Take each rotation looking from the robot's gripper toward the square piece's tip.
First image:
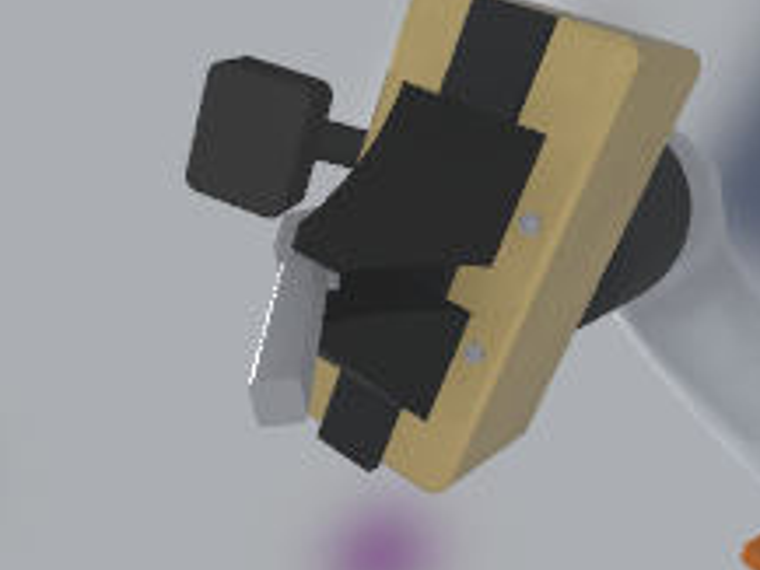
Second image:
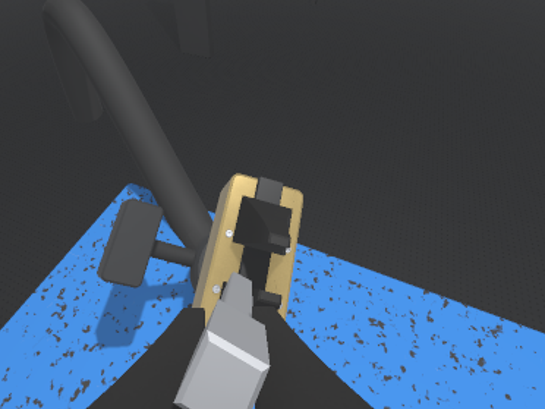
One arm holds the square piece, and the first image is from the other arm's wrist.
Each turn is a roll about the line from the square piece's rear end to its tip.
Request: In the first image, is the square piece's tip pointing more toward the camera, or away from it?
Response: toward
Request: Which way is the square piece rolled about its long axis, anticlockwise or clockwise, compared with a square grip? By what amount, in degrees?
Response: 27° clockwise
